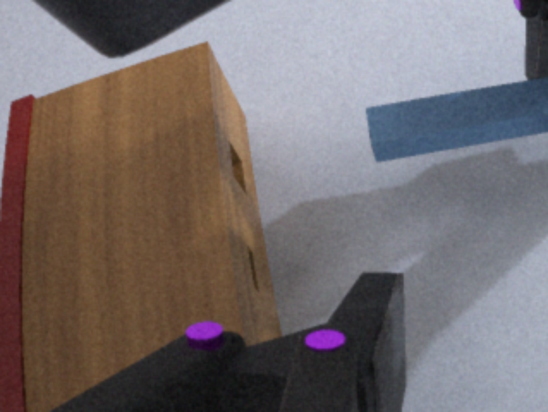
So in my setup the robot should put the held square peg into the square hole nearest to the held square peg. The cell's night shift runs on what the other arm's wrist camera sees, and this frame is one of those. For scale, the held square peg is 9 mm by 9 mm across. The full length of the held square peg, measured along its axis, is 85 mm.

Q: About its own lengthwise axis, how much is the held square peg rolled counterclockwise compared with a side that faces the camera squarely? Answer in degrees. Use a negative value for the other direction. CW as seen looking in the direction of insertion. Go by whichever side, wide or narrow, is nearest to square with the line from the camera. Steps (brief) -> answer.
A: Across its tip, its midline runs from [368, 118] to [373, 153]
Square to the camera, that would run from [367, 115] to [374, 155]
So it's rolled about 29° clockwise
Answer: -29
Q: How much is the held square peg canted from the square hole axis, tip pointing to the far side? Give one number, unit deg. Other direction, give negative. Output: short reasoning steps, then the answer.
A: If it were straight, the held square peg would be seen about 91° from end-on
It's seen about 87° from end-on
Its rear end leans 91 - 87 = 4° to the near side, so its tip points to the far side
Answer: +4
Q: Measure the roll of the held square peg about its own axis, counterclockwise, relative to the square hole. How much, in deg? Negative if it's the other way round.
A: +4
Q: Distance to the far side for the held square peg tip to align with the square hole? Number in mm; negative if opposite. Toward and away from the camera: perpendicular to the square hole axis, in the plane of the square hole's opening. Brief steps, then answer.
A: Tip at [370, 135], square hole at [237, 168]
Gap along the axis ≈ 30.2 mm
Pushed straight in, it lands at [239, 171]
Its miss has a component of 1.1 px to the far side
Scale that way ≈ 0.9 px/mm
Offset = 1.1 / 0.9 = 1.2 mm
Answer: -1.2
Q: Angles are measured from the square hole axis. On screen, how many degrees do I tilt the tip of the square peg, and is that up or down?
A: 5°, down
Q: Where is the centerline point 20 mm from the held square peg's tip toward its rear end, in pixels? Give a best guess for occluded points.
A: [460, 119]
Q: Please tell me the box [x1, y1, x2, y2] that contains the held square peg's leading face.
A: [365, 107, 375, 162]
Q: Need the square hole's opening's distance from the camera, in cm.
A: 14.3 cm
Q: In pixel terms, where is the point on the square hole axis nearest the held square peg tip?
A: [369, 131]
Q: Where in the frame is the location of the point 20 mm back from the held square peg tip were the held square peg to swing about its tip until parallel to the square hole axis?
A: [457, 112]
